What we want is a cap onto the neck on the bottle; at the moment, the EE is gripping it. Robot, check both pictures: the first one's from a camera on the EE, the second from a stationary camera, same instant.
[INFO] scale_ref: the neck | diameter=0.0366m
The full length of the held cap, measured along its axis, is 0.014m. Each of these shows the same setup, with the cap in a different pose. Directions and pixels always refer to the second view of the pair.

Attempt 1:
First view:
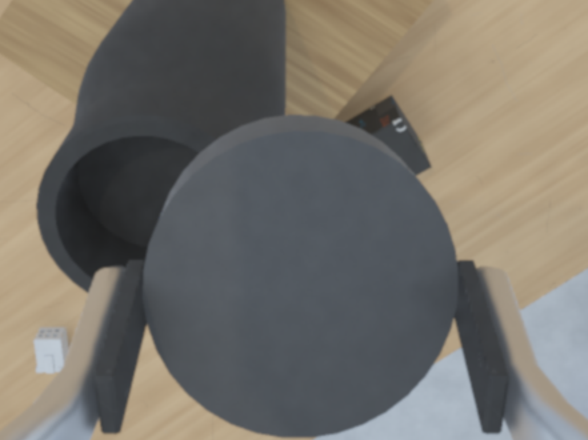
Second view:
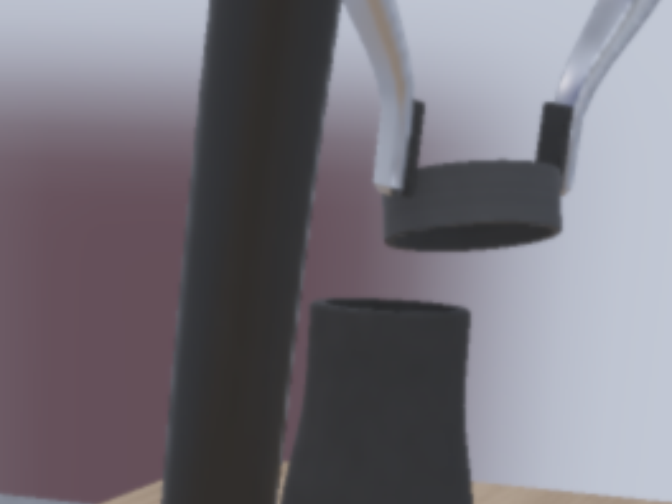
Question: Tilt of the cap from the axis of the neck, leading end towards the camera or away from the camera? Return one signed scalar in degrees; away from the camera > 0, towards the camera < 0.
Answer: -12
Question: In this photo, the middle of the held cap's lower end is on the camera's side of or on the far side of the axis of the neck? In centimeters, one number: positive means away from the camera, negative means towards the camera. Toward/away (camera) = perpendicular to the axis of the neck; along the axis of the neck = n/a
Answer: 1.73
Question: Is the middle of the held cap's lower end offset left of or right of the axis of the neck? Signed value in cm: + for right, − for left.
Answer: 1.76
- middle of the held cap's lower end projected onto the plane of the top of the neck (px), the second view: (467, 303)

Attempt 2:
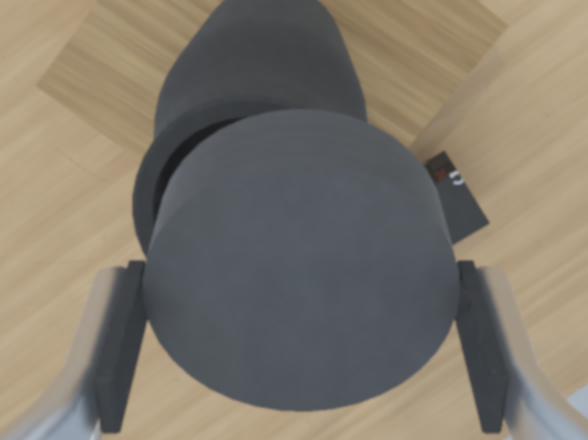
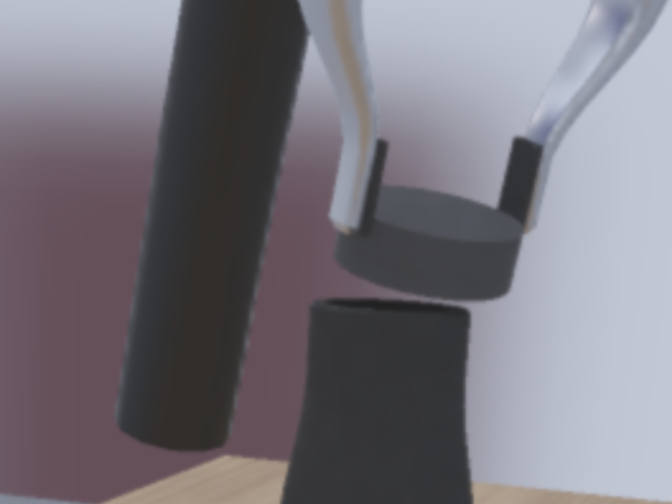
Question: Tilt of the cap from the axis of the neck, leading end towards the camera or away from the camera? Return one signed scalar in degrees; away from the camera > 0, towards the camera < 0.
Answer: 12
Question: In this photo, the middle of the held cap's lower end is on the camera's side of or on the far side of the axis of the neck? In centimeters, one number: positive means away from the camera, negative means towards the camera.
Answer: 0.45
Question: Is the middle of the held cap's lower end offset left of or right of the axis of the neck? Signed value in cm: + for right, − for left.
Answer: 0.65
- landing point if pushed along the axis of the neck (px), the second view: (419, 305)

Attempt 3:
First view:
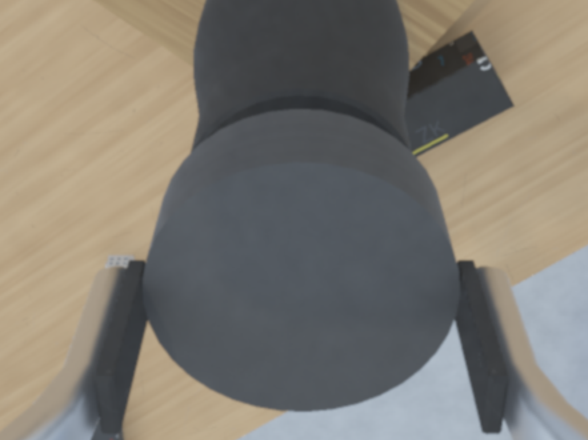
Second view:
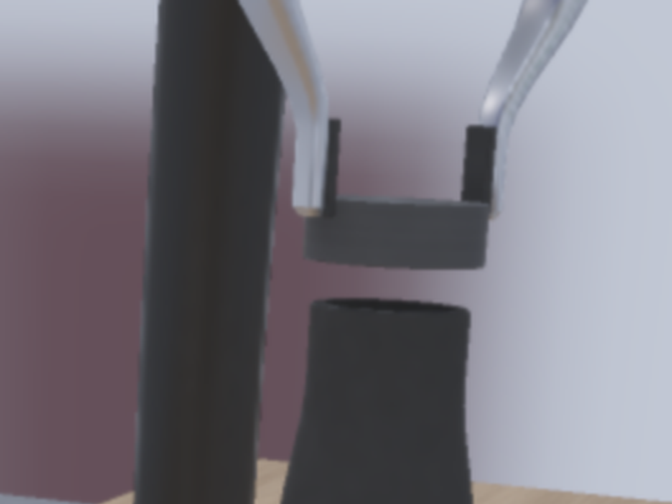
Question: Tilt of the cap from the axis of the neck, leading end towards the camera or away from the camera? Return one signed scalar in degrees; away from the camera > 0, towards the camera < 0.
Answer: 0
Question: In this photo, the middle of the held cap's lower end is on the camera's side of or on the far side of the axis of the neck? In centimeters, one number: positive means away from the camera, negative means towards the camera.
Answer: 0.00
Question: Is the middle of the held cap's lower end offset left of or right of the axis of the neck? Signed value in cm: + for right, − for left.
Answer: 0.00
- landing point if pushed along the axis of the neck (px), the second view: (390, 305)
